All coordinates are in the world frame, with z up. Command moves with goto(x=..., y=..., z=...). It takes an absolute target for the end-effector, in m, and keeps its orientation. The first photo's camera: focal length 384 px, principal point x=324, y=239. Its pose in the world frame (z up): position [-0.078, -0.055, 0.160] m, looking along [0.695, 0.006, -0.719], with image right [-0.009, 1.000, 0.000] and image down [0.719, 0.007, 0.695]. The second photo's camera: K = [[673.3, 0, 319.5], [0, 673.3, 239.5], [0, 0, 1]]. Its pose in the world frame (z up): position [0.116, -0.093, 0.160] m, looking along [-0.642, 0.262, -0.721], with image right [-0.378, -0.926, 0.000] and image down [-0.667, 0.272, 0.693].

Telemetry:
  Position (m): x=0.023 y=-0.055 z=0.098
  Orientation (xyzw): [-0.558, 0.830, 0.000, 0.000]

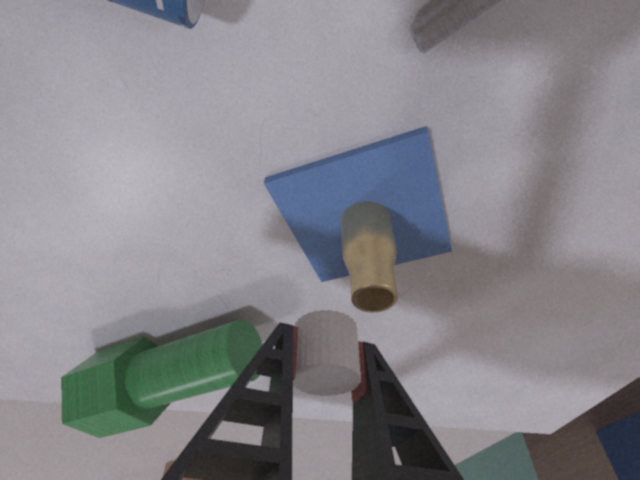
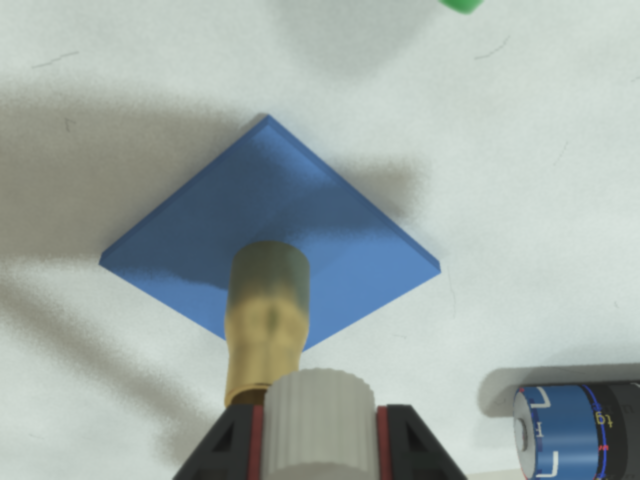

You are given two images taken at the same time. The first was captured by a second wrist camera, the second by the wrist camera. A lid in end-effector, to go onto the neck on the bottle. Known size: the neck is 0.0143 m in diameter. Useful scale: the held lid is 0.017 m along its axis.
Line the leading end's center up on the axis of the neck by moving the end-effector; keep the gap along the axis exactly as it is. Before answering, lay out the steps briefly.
Now at x=0.023 y=-0.055 z=0.098
Move by x=-0.006 y=0.015 z=0.000
x: 0.023 - 0.006 = 0.017
y: -0.055 + 0.015 = -0.040
z: 0.098 + 0.000 = 0.098
=> goto(x=0.017, y=-0.040, z=0.098)
